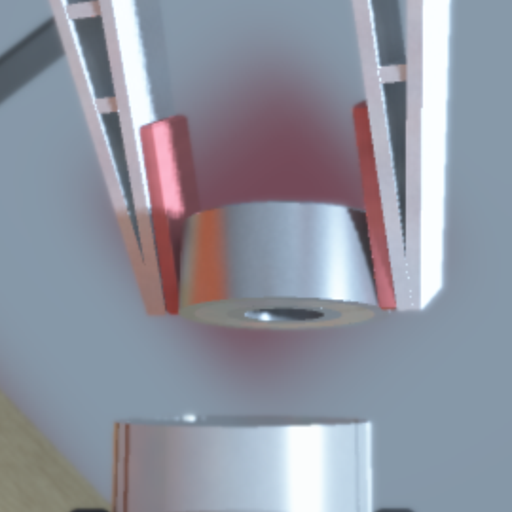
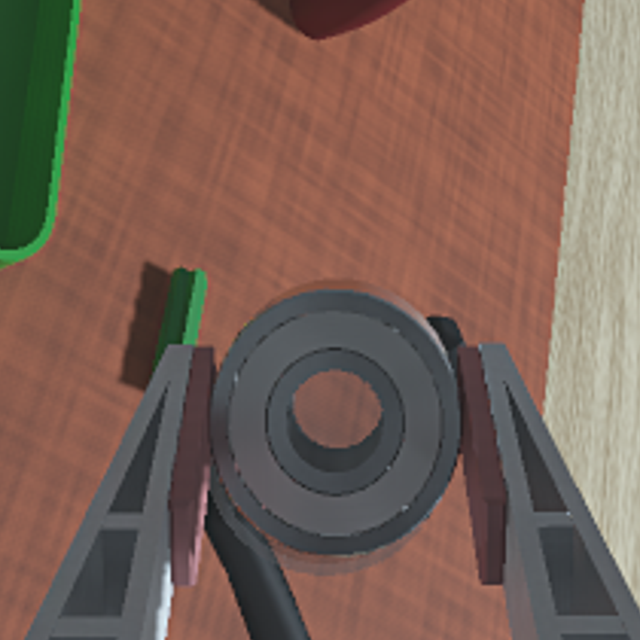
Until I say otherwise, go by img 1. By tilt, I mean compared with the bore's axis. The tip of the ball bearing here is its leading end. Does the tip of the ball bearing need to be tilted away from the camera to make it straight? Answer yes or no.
yes

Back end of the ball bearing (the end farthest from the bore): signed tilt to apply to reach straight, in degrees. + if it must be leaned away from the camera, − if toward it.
-6.1°

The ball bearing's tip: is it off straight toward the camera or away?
Toward, by 6.1°.

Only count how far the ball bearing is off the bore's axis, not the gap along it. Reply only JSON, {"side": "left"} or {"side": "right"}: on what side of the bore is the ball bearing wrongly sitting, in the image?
{"side": "right"}

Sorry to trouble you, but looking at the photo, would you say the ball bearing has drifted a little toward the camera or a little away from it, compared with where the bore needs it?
away
